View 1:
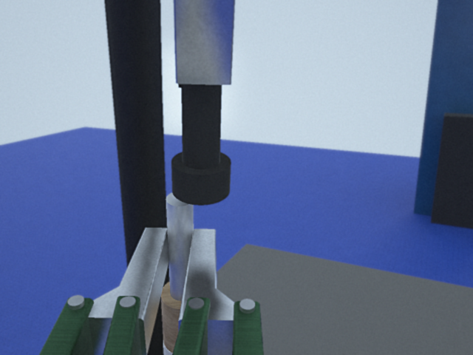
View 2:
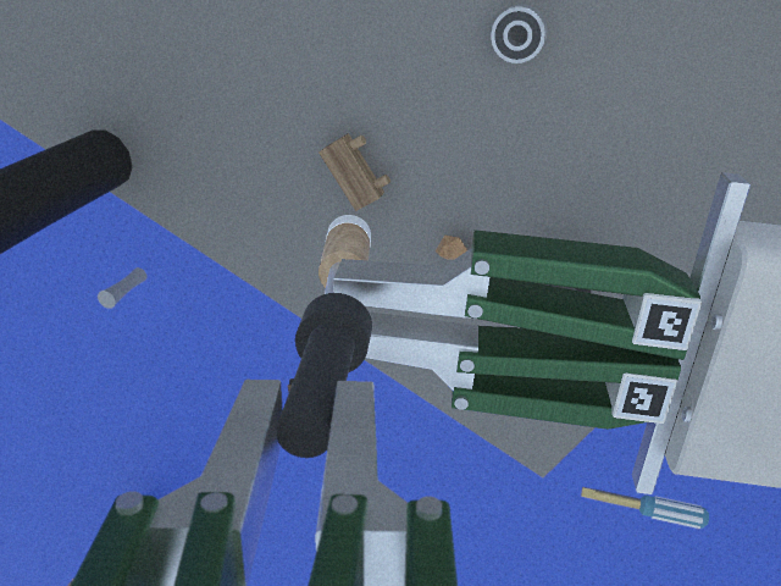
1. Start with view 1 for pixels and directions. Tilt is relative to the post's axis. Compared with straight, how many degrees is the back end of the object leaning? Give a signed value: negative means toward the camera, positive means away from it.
+4°
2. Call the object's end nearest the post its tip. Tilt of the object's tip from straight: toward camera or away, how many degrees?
Toward, 4°
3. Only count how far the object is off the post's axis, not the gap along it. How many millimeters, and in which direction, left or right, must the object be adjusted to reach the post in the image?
7.8 mm, left
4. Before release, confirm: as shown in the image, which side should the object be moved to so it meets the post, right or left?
Left
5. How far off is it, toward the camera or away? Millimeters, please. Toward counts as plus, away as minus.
+2.6 mm
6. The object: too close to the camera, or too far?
Too close
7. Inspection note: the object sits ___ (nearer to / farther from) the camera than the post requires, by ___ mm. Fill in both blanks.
Nearer to, 2.6 mm
